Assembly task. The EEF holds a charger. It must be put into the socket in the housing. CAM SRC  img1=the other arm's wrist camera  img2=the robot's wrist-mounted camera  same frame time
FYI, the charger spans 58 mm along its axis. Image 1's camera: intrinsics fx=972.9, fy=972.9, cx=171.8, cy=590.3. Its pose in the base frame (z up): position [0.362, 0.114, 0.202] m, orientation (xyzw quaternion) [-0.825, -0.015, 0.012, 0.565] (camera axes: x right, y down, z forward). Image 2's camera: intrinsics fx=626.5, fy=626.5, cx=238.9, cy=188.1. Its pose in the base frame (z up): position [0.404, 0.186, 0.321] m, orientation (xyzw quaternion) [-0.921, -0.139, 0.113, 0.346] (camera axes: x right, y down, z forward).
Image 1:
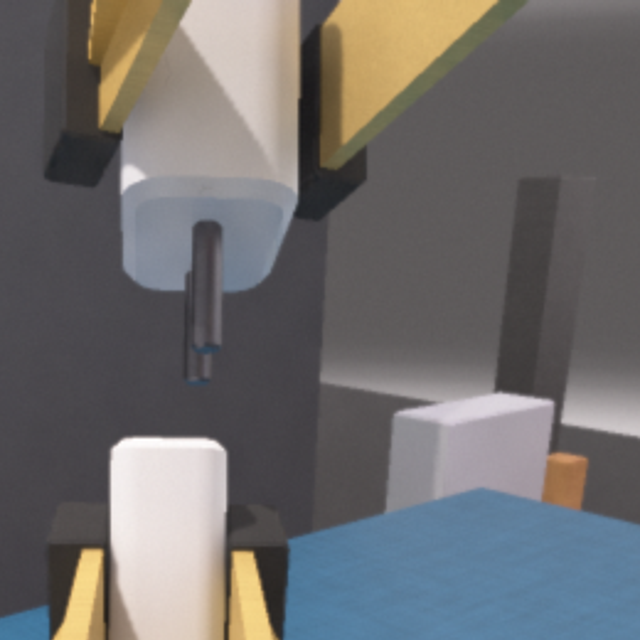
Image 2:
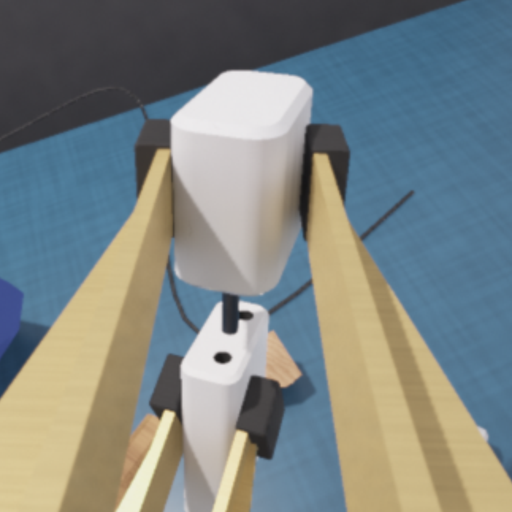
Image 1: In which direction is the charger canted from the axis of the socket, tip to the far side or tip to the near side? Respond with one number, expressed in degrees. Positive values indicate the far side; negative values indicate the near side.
0
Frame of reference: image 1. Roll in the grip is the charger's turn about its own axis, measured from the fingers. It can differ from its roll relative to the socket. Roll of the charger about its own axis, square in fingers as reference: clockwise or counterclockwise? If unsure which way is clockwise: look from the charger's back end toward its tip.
clockwise
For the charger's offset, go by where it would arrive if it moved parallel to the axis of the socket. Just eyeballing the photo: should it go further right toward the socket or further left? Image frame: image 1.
It should go further left.
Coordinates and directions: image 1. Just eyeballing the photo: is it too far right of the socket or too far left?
It's too far right.
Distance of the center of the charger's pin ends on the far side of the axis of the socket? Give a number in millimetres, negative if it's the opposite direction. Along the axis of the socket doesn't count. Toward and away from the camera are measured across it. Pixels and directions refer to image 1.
-4.3
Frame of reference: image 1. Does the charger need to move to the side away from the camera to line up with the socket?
Yes
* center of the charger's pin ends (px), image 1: (201, 368)
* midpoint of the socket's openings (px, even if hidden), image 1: (180, 458)
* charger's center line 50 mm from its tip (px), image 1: (205, 39)
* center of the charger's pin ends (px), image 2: (240, 308)
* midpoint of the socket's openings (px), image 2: (234, 335)
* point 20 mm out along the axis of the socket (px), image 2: (235, 274)
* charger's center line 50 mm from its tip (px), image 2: (246, 127)
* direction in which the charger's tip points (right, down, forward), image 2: [-0.03, 0.90, 0.44]
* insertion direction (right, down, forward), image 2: [-0.03, 0.90, 0.44]
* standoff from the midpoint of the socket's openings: 12.9 mm
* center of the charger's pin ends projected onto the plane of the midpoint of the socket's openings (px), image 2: (239, 347)
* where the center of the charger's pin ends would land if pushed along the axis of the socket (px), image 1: (200, 453)
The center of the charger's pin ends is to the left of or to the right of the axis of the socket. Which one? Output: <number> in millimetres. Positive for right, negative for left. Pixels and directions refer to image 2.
1.5
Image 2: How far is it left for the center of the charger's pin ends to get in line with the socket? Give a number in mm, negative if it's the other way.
1.5
